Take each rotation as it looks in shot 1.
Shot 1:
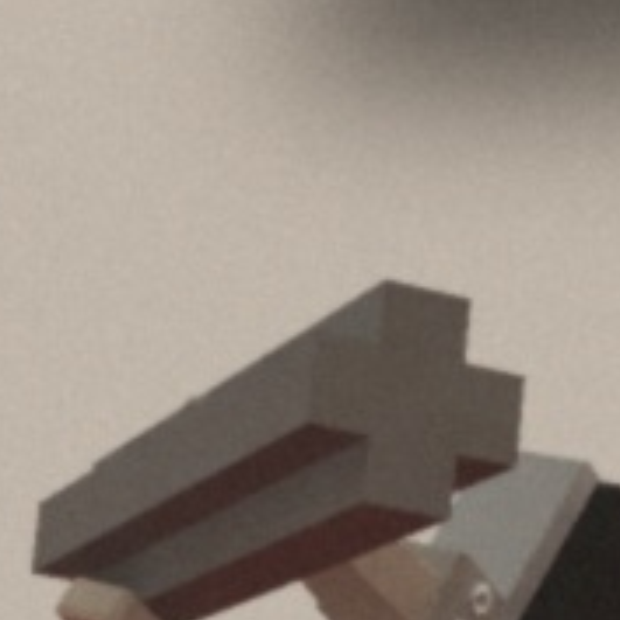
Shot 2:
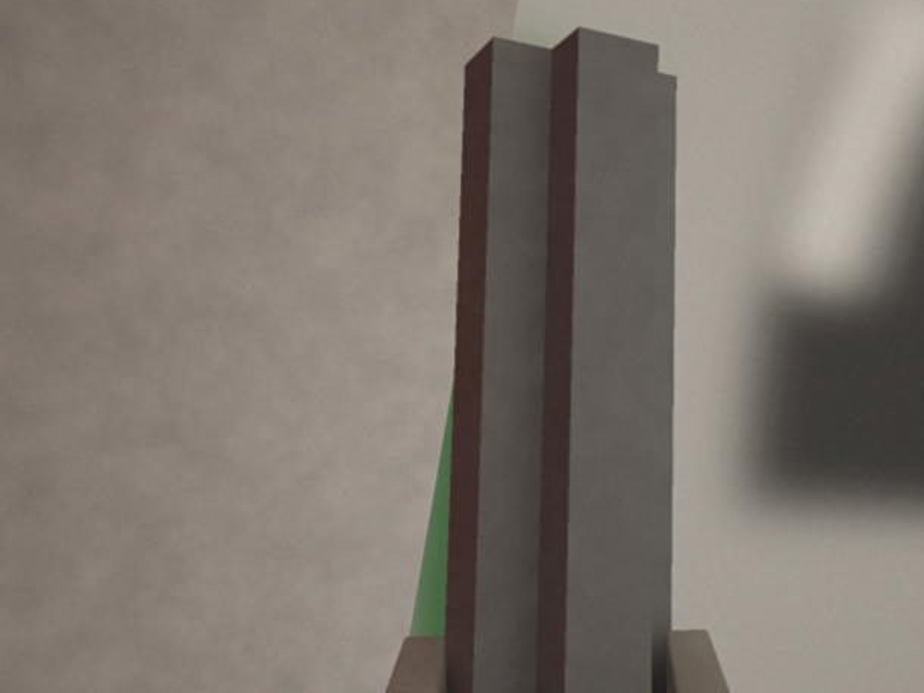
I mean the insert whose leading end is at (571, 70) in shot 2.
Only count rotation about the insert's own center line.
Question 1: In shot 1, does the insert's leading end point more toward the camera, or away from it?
Toward

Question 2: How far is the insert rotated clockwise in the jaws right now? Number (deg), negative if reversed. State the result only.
-25

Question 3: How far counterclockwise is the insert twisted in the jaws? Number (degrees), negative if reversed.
25
